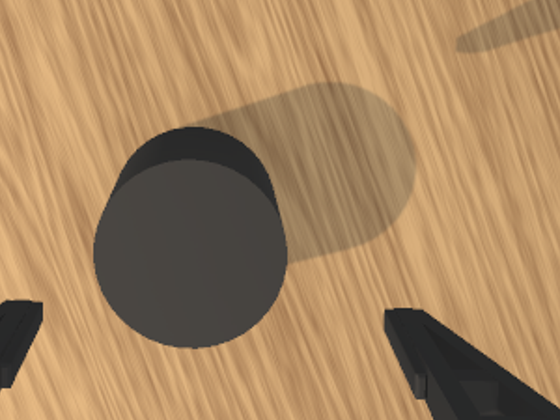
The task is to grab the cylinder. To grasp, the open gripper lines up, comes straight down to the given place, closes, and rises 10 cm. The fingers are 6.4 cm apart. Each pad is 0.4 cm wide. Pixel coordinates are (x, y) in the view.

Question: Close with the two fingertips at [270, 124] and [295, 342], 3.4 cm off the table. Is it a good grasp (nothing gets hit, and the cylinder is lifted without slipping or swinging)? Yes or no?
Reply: No
